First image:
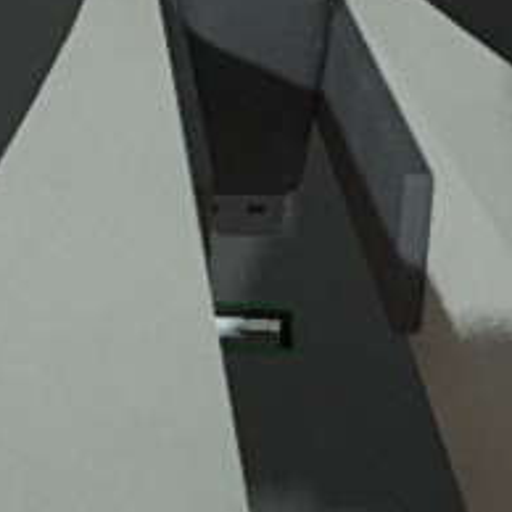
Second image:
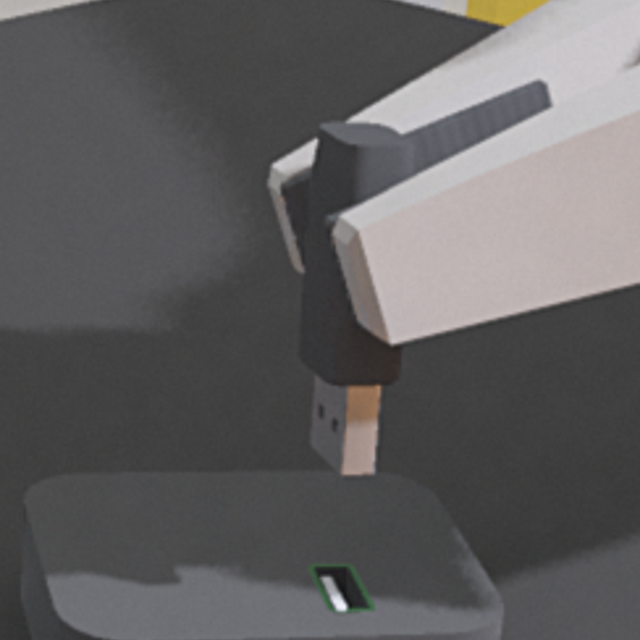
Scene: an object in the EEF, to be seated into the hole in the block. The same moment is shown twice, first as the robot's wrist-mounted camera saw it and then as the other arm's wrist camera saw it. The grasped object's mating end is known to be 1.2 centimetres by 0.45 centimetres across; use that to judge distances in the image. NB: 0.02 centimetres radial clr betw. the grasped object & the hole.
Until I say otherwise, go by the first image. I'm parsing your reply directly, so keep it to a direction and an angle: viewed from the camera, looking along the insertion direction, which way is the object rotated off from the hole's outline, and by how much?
counterclockwise 6°
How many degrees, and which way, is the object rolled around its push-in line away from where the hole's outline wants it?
6° counterclockwise.
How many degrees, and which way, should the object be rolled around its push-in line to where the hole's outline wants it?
6° clockwise.
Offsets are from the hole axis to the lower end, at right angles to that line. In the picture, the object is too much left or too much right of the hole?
Too much left
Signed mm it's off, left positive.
2 mm
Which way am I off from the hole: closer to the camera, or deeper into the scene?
Deeper into the scene.
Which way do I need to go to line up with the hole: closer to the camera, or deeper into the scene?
Closer to the camera.
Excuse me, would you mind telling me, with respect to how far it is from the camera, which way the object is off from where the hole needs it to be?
Too far from the camera
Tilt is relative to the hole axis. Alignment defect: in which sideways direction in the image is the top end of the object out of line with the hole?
Right
